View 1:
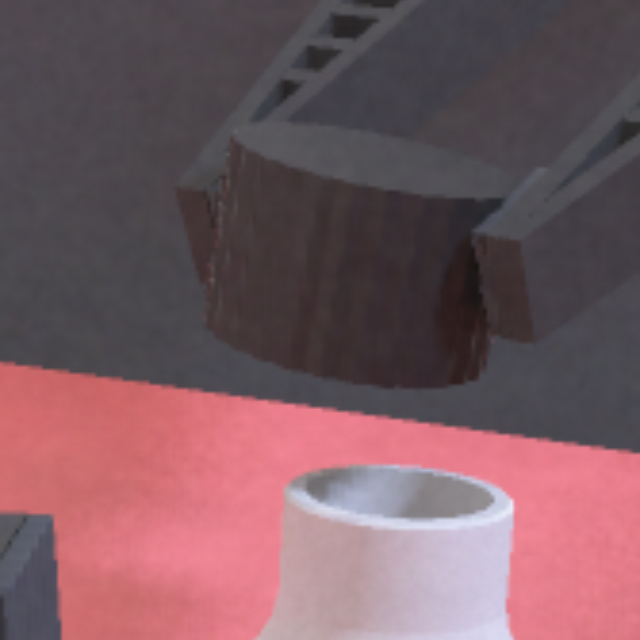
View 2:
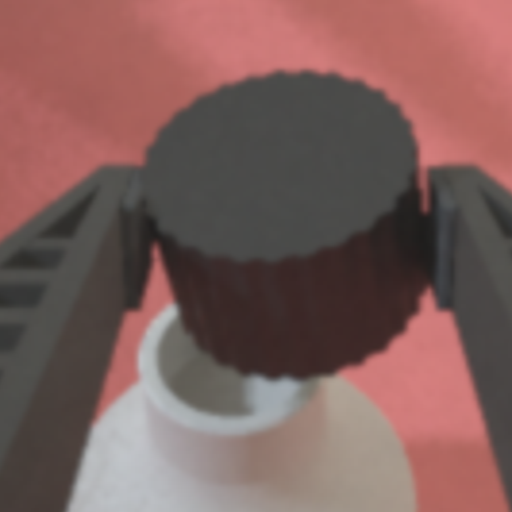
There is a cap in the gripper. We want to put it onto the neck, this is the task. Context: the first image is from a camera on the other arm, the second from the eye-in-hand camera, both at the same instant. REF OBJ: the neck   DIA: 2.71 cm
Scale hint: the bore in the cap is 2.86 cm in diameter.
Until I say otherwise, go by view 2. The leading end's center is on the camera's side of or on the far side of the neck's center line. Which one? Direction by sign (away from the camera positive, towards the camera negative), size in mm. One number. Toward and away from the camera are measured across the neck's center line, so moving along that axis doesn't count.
-1.1
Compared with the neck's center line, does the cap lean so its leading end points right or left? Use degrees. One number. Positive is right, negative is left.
8
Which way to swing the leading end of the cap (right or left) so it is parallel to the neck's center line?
Left
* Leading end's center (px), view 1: x=344, y=341
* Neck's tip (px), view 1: x=399, y=493
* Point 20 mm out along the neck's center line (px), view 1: x=410, y=325
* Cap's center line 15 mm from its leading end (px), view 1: x=367, y=217
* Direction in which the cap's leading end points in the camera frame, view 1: [-0.19, 0.91, 0.36]
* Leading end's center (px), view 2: x=301, y=278
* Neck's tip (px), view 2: x=233, y=352
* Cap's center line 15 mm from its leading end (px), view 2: x=284, y=197
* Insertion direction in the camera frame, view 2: [0.00, 0.72, 0.69]
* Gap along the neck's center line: 16.5 mm
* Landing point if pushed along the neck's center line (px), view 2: x=300, y=357
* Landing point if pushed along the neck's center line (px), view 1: x=336, y=476
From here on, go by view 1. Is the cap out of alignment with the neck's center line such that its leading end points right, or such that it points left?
Left
